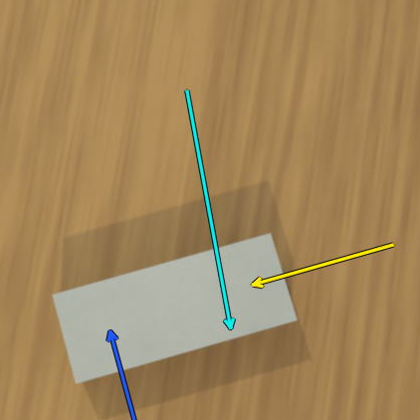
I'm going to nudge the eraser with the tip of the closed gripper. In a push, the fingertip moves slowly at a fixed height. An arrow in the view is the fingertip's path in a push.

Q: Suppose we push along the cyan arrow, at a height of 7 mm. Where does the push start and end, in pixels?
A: From (187, 91) to (230, 327)

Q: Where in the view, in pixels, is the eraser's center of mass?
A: (174, 308)

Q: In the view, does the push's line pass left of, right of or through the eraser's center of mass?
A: Right of it

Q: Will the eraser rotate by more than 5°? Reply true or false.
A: true
